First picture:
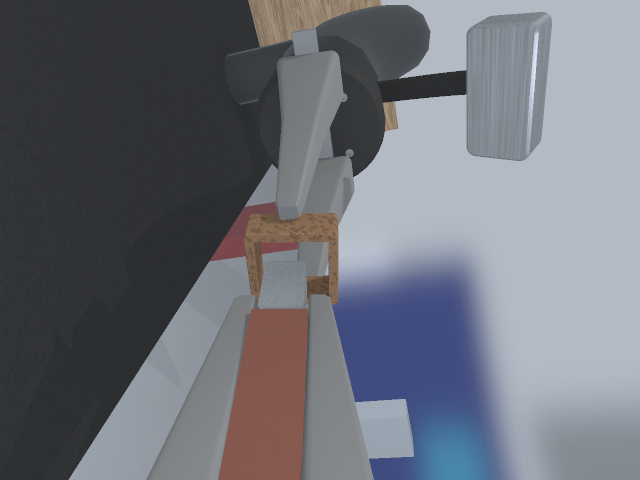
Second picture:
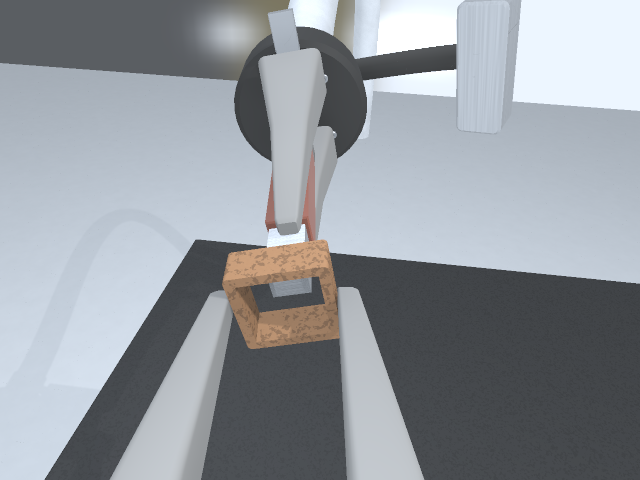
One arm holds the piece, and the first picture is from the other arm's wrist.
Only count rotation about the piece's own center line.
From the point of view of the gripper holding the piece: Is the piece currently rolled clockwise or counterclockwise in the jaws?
counterclockwise
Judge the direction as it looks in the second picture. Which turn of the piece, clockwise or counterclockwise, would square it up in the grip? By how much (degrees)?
8° clockwise
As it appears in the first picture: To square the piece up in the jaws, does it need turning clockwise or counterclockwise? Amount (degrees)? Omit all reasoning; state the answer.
8° counterclockwise
